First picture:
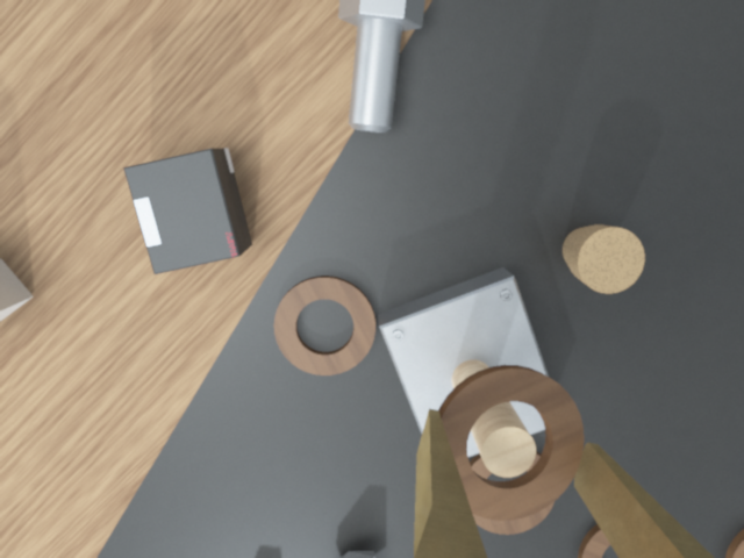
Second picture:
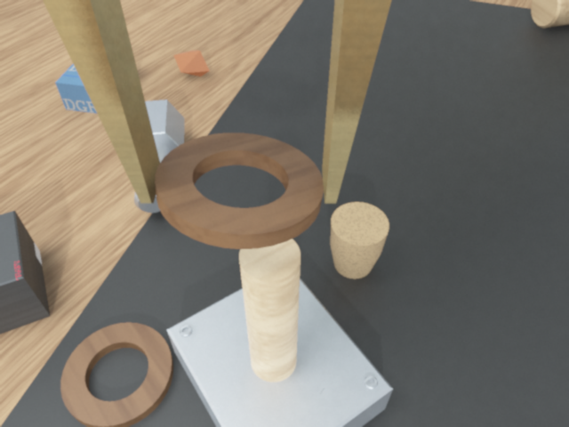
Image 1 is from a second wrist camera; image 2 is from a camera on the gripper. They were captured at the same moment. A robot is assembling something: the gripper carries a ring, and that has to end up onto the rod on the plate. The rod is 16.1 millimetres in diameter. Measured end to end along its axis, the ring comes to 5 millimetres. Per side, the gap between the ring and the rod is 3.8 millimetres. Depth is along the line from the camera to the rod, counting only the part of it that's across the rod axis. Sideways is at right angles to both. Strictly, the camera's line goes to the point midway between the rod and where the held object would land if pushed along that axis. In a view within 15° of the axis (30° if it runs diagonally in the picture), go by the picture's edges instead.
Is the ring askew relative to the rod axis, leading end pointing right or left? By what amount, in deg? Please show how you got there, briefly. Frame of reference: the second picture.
Leading end at (240, 192)
10 mm back along its center line: (242, 159)
If it were straight, that would be at (237, 162)
The difference has a component of 4.8 px right
At about 4.2 px/mm, that's 4.8 / 4.2 = 1.1 mm
Its tail end leans asin(1.1 / 10) = 6° that way, so its leading end points left
Answer: Left, 6°

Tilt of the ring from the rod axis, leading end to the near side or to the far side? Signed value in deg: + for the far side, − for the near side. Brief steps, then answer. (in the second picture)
Leading end at (240, 192)
10 mm back along its center line: (242, 159)
If it were straight, that would be at (237, 162)
The difference has a component of 3.1 px to the far side
At about 2.78 px/mm, that's 3.1 / 2.78 = 1.1 mm
Its tail end leans asin(1.1 / 10) = 6° that way, so its leading end points to the near side
Answer: -6

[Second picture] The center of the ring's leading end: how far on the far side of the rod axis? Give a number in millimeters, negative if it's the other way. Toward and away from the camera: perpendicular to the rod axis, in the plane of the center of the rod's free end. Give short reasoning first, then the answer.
The second picture: leading end at (240, 192), rod at (269, 255)
The first picture: leading end at (504, 439), rod at (508, 452)
Let g be the gap along the axis, d the offset away from the second picture's camera, and s the offset to the right in the second picture
s ≈ -6.5 mm
In the second picture it looks 16.2 mm out along the axis: 0.61 g + 0.79 d + 0.03 s = 16.2
In the first picture it looks -3.6 mm out along the axis: 0.49 g - 0.71 d + 0.5 s = -3.6
Solving: g = 13.9 mm, d = 10.1 mm
Answer: 10.1

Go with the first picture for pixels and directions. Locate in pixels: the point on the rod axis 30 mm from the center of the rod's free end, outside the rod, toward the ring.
(537, 508)

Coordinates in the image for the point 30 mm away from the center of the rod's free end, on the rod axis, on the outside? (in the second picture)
(266, 170)

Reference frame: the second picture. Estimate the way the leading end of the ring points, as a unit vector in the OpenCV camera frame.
[-0.10, 0.76, 0.65]

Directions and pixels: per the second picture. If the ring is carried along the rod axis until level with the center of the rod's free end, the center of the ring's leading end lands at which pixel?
(243, 227)

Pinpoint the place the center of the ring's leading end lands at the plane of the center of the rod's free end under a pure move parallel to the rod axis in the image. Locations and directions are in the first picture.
(493, 418)
